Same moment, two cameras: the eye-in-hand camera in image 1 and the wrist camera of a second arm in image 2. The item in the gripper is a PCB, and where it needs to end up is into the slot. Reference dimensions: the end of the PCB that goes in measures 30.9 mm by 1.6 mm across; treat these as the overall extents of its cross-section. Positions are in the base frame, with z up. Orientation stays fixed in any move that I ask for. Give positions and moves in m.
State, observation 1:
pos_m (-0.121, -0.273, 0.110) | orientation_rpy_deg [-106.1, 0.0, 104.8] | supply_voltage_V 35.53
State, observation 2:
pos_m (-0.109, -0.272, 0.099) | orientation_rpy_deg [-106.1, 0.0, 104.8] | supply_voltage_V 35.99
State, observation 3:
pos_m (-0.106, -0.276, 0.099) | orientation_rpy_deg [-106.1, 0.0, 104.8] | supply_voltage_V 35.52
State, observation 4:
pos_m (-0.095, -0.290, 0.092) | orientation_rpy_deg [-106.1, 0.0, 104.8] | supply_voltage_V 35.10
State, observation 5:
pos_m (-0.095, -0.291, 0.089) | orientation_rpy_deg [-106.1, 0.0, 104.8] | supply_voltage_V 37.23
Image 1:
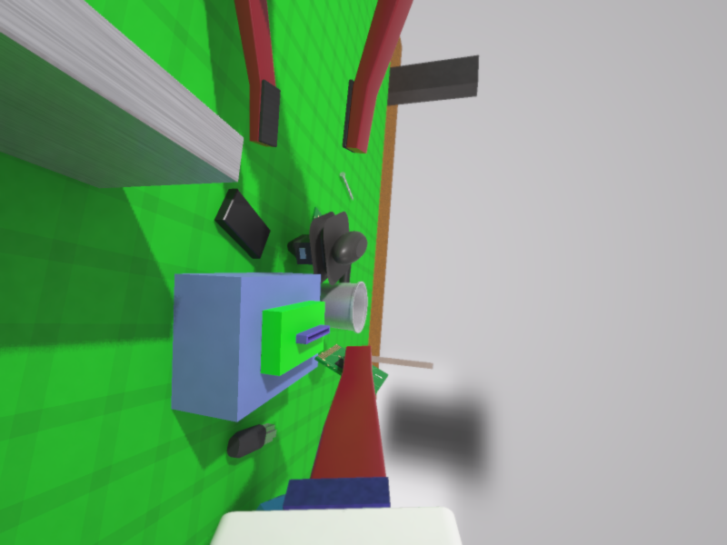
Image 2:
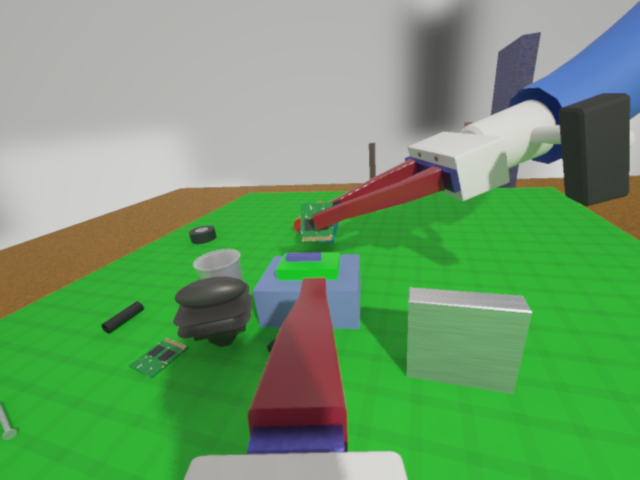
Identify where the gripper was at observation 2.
(-0.109, -0.272, 0.099)
